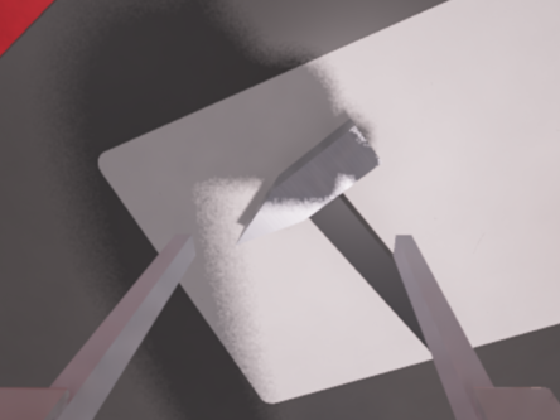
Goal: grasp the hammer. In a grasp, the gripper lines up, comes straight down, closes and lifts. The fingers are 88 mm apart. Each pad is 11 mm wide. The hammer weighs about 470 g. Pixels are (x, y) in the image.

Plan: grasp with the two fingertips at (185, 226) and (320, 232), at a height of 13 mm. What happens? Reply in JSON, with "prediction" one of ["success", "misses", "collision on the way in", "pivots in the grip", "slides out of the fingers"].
{"prediction": "collision on the way in"}
